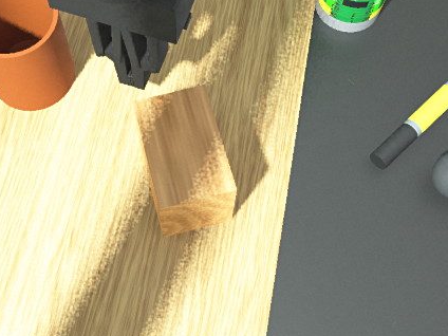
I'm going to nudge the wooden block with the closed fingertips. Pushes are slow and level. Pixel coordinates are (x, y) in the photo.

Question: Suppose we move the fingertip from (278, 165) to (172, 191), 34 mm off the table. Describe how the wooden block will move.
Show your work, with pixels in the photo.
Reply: In the photo, it goes mostly left.
The center of mass is at (183, 162).
The push's line passes below the center of mass.
Pushing left, below the center of mass, turns it clockwise.
Answer: It slides, and turns clockwise by about 50° (seen from above).
